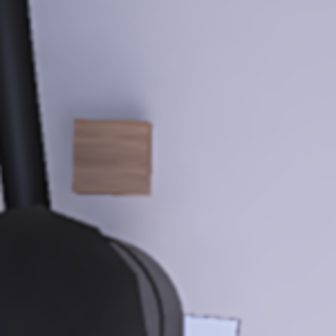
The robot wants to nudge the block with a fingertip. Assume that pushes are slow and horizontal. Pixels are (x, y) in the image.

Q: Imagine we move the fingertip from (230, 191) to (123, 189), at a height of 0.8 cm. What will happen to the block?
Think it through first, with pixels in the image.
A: In the image, it goes mostly left.
The center of mass is at (112, 157).
The push's line passes below the center of mass.
Pushing left, below the center of mass, turns it clockwise.
Answer: It slides, and turns clockwise by about 25° (seen from above).
